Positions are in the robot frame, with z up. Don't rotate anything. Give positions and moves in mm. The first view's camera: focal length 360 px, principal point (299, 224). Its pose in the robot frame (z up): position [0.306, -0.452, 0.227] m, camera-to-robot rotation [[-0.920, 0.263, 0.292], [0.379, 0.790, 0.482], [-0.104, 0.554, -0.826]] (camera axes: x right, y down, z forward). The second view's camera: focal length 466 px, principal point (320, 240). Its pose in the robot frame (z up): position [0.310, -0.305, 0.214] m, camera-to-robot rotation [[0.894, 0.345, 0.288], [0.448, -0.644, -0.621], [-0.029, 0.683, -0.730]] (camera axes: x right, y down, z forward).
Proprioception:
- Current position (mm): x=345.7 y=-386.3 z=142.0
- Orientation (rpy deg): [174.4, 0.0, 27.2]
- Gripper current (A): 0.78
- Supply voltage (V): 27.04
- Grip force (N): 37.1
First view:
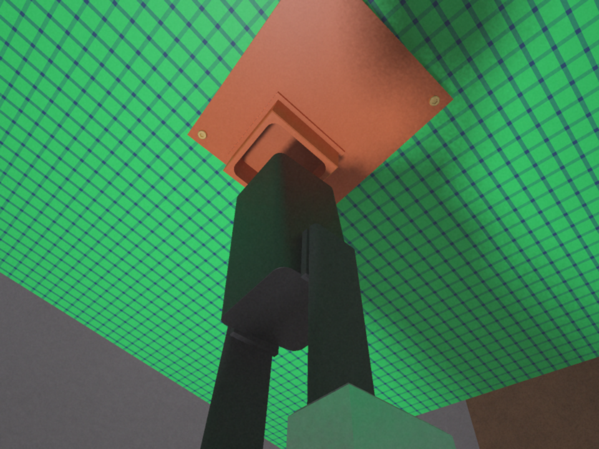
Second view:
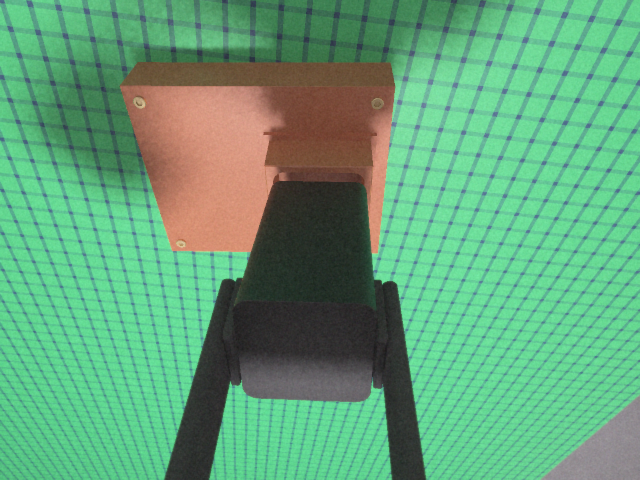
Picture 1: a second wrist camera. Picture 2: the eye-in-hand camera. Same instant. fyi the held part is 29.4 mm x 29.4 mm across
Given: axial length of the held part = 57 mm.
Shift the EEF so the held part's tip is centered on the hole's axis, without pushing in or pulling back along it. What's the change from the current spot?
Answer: x=2.5 y=-5.6 z=0.0
